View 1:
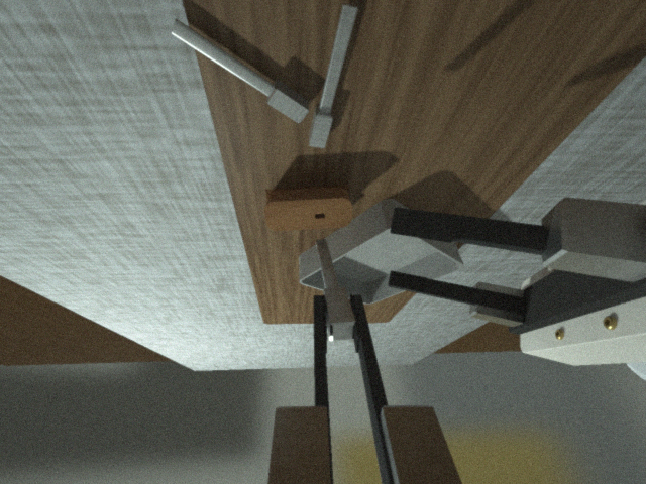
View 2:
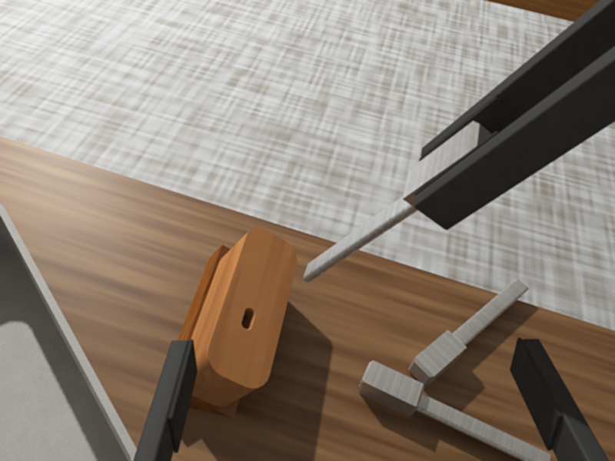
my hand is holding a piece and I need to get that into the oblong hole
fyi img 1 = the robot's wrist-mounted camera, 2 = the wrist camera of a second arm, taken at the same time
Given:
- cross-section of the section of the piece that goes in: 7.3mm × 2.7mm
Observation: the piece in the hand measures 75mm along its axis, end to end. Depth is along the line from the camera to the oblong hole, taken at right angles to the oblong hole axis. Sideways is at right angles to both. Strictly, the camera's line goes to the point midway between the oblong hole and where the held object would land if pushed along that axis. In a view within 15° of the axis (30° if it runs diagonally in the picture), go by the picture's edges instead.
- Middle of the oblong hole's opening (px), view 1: (320, 216)
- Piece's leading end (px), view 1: (320, 240)
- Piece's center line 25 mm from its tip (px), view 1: (326, 263)
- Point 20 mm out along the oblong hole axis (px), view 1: (320, 227)
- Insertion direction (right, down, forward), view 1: [-0.01, -0.49, 0.87]
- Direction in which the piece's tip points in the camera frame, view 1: [-0.09, -0.50, 0.86]
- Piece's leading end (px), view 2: (308, 272)
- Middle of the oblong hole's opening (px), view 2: (248, 318)
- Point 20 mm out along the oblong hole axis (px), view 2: (276, 297)
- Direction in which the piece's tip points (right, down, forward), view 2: [-0.52, 0.42, 0.74]
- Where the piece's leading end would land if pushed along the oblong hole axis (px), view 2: (249, 317)
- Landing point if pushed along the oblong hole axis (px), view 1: (319, 215)
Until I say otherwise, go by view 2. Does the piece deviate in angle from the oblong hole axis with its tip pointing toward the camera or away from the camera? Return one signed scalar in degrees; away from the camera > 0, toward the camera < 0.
+5
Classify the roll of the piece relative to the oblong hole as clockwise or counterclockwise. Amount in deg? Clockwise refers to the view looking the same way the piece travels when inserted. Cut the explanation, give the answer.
3° clockwise
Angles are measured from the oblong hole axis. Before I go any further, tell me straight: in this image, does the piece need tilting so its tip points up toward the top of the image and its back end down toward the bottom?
No
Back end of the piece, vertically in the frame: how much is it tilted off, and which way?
2°, down
